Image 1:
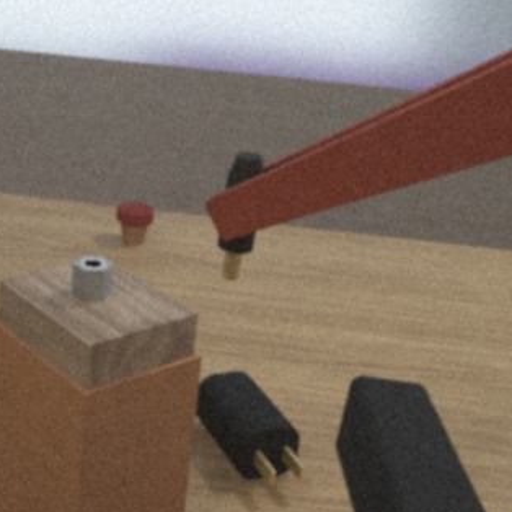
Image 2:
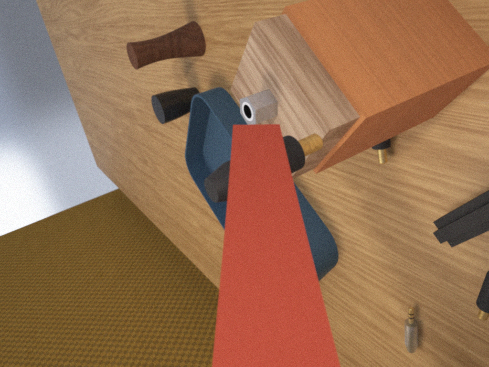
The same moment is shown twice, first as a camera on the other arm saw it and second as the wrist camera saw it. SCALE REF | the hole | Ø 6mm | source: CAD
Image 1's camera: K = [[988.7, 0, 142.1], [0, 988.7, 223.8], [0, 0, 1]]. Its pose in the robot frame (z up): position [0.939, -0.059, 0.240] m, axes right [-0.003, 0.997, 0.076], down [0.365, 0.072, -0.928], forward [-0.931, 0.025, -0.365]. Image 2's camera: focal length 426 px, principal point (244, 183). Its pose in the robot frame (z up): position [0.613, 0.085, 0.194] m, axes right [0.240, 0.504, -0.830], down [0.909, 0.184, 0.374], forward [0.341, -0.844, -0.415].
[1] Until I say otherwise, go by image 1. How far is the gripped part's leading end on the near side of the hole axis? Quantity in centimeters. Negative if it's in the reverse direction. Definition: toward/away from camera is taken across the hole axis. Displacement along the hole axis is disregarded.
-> 0.52
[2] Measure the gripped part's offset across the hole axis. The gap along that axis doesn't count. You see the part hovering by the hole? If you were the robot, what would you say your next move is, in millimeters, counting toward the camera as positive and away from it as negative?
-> -5.2 mm
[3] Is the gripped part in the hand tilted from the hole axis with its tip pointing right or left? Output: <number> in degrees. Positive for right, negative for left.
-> -2
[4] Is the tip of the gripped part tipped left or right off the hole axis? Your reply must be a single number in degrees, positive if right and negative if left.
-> -2
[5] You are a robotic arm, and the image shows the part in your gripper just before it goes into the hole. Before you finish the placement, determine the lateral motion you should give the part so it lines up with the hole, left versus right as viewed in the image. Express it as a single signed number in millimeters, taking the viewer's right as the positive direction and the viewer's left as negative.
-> -44.2 mm
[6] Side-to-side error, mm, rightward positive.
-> 44.2 mm
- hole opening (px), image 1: (92, 263)
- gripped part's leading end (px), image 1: (229, 278)
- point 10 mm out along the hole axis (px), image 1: (94, 235)
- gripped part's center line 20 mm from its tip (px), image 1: (239, 220)
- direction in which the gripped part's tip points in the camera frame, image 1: [-0.11, 0.92, 0.37]
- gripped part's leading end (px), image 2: (318, 140)
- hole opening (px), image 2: (247, 111)
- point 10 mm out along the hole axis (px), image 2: (226, 119)
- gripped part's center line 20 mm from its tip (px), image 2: (270, 163)
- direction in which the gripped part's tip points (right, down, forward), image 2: [0.81, -0.38, 0.45]
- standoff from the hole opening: 0.14 cm
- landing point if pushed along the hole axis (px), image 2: (321, 139)
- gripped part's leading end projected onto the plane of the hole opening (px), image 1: (229, 282)
